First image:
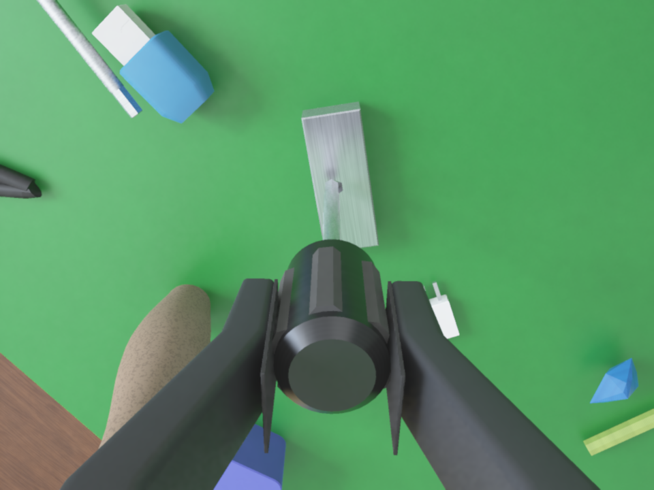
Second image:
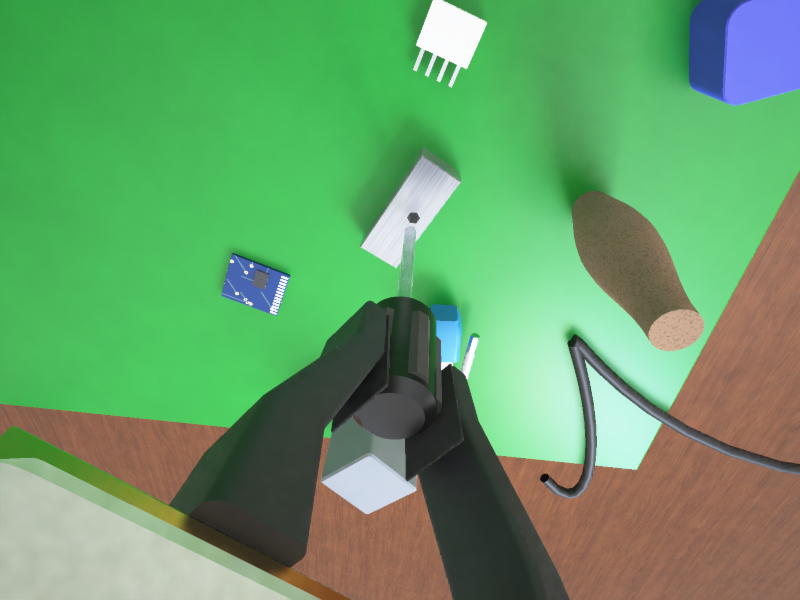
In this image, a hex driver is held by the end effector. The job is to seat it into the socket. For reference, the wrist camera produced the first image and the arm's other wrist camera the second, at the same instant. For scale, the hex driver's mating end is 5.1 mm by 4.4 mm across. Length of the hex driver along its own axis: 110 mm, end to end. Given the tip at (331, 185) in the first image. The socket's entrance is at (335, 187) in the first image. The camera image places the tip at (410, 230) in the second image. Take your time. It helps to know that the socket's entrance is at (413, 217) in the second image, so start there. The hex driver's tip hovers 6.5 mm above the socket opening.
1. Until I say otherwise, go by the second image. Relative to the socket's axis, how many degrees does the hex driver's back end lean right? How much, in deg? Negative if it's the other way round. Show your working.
Tip at (410, 230)
50 mm back along its center line: (404, 290)
If it were straight, that would be at (404, 290)
The difference has a component of 0.0 px right
At about 2.85 px/mm, that's 0.0 / 2.85 = 0.0 mm
Its back end leans asin(0.0 / 50) = 0° that way
Answer: 0
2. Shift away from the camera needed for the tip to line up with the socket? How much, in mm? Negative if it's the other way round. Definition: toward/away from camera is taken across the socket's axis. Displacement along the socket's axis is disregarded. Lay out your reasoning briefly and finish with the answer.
The second image: tip at (410, 230), socket at (413, 217)
The first image: tip at (331, 185), socket at (335, 187)
Let g be the gap along the axis, d the offset away from the second image's camera, and s the offset to the right in the second image
s ≈ -0.7 mm
In the second image it looks 5.5 mm out along the axis: 0.4 g + 0.92 d = 5.5
In the first image it looks -0.7 mm out along the axis: 0.33 g - 0.76 d + 0.56 s = -0.7
Solving: g = 6.4 mm, d = 3.2 mm
Answer: -3.2
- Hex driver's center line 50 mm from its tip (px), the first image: (331, 245)
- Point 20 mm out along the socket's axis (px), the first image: (335, 207)
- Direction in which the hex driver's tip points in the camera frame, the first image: [0.00, -0.41, 0.91]
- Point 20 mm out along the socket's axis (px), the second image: (411, 237)
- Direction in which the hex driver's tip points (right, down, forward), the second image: [0.07, -0.55, 0.83]
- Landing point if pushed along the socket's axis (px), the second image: (411, 224)
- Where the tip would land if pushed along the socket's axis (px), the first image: (331, 179)
